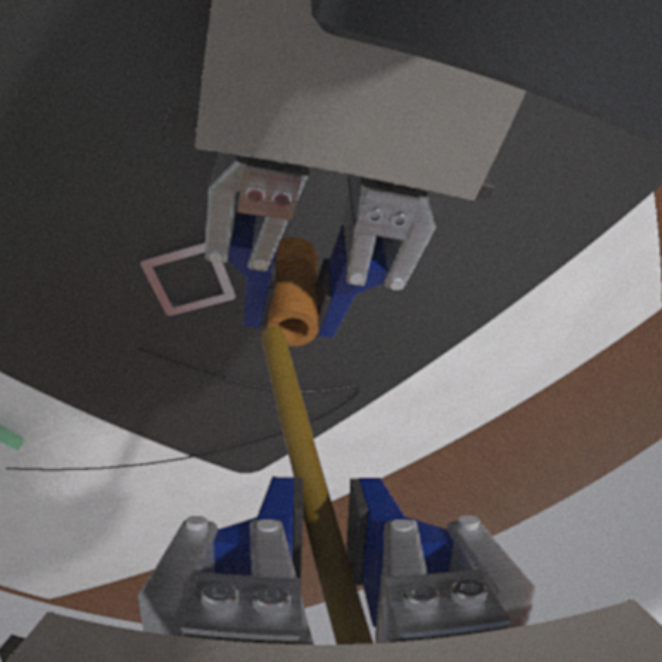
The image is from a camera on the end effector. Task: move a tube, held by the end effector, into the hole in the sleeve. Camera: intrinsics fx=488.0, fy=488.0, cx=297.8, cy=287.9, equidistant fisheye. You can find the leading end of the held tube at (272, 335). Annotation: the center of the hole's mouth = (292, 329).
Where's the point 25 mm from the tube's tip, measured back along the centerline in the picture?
(285, 384)

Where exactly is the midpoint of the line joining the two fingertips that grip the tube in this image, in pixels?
(325, 512)

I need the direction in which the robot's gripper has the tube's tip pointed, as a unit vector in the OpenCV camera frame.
[-0.21, -0.60, 0.77]

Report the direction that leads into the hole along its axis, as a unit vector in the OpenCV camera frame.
[-0.01, -0.66, 0.76]

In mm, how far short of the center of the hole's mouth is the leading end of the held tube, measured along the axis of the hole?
2.0 mm

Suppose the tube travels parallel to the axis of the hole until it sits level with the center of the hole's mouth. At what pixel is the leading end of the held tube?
(272, 331)

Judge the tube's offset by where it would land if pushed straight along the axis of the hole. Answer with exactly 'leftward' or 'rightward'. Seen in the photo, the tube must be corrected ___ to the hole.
rightward

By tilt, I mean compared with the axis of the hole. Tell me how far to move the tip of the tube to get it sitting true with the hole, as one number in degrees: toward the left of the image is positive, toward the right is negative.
-11°

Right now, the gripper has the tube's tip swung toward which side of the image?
Left

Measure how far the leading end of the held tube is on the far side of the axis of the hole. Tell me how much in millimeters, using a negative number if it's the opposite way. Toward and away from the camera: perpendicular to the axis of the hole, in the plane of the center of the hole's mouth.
1.6

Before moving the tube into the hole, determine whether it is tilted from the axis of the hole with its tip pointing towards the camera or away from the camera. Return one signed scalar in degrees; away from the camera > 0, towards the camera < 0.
3

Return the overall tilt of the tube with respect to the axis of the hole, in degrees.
12
